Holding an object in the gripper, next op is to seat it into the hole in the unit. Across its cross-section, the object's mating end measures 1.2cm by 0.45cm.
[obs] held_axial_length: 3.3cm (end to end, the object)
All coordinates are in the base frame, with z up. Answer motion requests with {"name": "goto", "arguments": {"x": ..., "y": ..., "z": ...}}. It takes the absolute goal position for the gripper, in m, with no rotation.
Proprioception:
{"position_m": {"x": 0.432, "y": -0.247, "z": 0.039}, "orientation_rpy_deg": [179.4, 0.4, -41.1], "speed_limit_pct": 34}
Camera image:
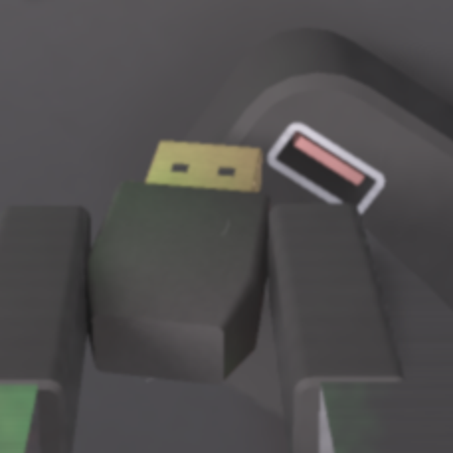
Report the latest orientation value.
[179.4, 0.4, -41.1]
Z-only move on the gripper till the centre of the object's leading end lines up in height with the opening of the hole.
{"name": "goto", "arguments": {"x": 0.432, "y": -0.247, "z": 0.033}}
